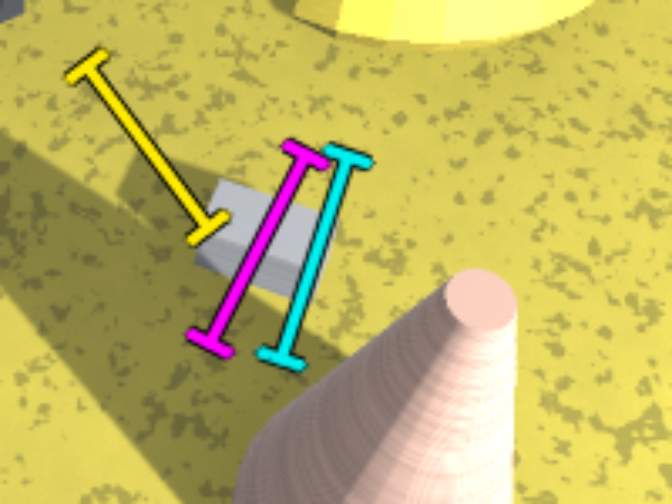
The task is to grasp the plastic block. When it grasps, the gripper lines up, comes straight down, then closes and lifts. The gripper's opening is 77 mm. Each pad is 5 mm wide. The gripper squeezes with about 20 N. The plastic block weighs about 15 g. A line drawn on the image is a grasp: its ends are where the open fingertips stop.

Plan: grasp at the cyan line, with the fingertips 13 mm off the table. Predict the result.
It's held firmly, and lifts cleanly.
